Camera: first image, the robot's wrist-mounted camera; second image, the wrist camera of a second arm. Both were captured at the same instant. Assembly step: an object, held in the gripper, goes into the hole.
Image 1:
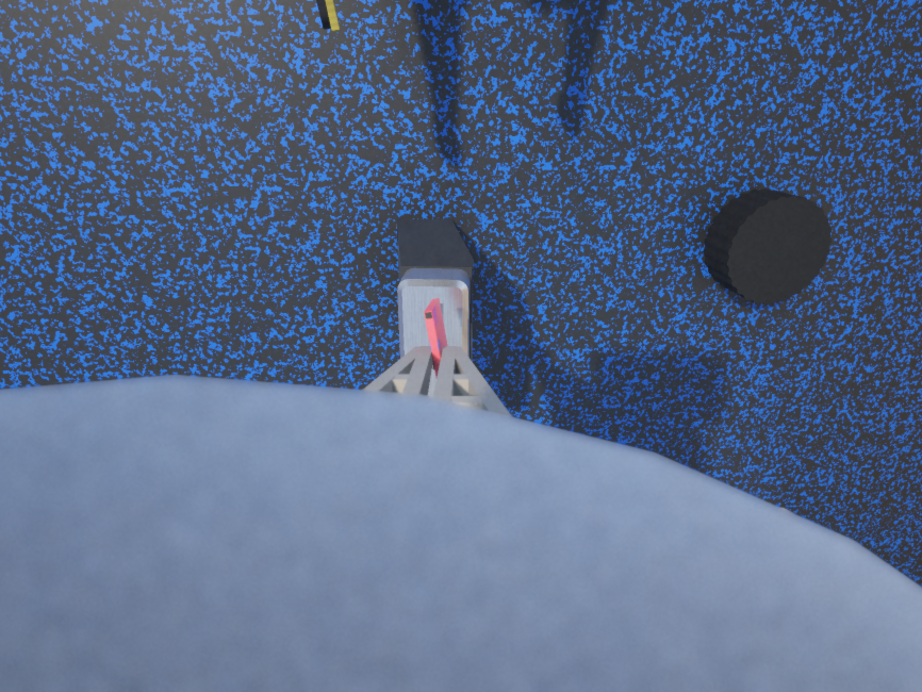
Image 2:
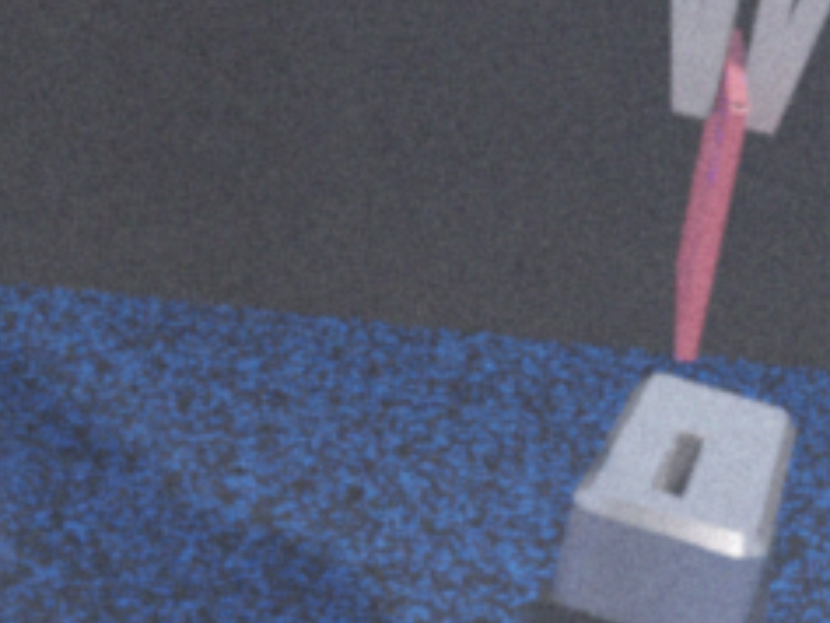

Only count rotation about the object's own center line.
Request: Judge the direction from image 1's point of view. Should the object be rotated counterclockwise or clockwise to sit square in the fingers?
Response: clockwise
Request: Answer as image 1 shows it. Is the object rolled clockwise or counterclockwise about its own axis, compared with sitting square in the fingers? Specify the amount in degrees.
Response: 9.8 degrees counterclockwise
